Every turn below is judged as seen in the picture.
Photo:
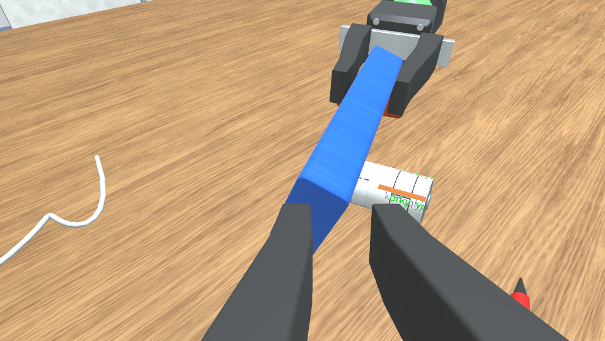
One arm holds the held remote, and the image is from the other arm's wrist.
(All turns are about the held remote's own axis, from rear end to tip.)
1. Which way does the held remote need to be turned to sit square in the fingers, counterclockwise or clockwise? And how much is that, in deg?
counterclockwise, 19°
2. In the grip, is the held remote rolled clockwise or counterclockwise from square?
clockwise
